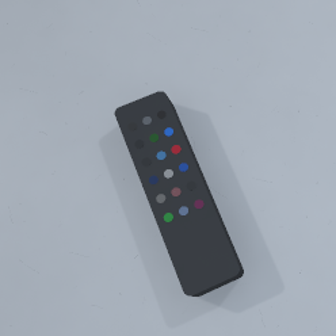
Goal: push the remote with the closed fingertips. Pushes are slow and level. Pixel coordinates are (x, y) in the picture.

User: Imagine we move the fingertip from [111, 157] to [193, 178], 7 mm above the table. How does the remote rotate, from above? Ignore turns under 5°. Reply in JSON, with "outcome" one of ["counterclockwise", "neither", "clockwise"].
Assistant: {"outcome": "clockwise"}
